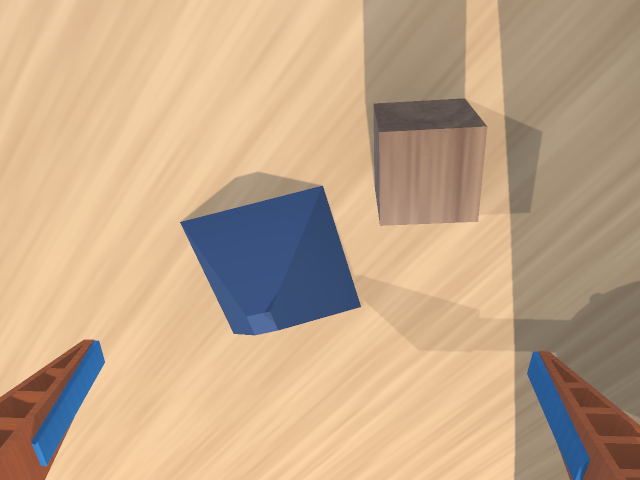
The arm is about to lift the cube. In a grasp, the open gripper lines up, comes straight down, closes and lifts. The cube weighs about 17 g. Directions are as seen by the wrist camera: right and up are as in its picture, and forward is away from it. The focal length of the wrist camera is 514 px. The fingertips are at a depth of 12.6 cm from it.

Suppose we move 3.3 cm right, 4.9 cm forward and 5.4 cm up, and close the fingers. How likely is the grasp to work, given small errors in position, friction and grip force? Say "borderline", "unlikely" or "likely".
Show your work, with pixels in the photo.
Open fingertips: (258, 162) and (567, 167)
Their height above the table: 0.8 cm
Way in: clear.
The fingers overlap it by 2.2 cm from their tips.
Width at the pads: 3.0 cm
Once gripped, the pads press on it head-on.
Weight: about 17 g
Center of mass: (423, 160), 0.4 cm horizontally from the middle of where it's gripped
The pads can hold that.
Answer: likely

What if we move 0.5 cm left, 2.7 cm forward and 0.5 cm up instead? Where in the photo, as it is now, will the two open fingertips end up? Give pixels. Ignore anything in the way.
(122, 315) and (474, 323)

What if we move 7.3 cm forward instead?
(181, 310) and (452, 317)
